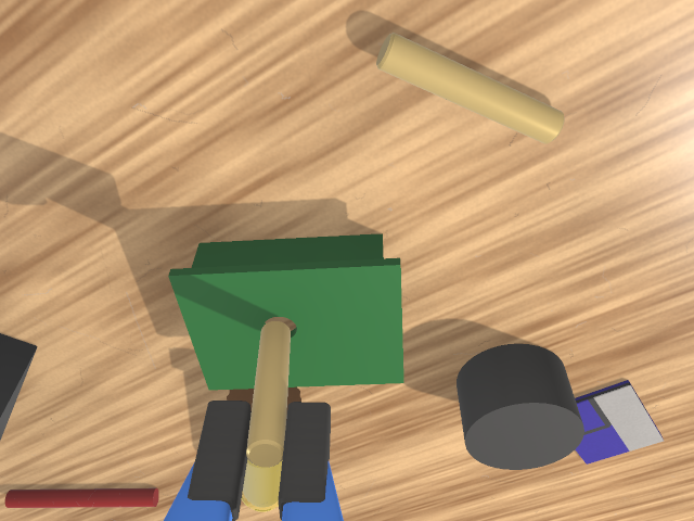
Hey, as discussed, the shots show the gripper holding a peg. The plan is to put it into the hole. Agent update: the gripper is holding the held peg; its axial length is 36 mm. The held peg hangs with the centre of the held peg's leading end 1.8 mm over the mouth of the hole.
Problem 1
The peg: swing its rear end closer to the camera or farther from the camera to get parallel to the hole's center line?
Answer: farther

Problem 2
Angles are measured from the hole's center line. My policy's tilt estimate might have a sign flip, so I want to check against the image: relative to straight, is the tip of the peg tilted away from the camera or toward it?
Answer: The tip is tilted away from the camera.

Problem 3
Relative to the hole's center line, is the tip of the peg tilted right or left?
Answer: left

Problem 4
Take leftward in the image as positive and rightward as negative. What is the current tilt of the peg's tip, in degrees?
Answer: 2°

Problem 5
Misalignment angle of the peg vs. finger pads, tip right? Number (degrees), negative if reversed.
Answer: -4

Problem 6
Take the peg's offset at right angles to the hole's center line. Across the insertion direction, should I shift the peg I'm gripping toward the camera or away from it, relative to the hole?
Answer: I should shift it away from the camera.

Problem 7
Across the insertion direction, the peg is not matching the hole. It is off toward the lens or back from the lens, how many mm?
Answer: Toward the lens, 1 mm.

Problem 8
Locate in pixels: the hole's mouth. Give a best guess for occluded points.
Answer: (280, 328)

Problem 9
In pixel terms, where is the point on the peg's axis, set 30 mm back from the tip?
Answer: (267, 429)

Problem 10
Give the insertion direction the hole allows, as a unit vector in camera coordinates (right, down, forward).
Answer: [0.02, -0.65, 0.76]

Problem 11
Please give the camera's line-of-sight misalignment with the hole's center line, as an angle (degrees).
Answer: 47°

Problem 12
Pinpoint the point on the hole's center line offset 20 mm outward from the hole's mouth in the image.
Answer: (270, 400)

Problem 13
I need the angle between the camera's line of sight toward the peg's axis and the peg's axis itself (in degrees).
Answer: 36°

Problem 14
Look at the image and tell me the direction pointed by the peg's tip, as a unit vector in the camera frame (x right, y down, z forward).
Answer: [-0.05, -0.49, 0.87]

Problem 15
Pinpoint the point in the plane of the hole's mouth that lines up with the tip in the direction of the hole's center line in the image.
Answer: (276, 325)
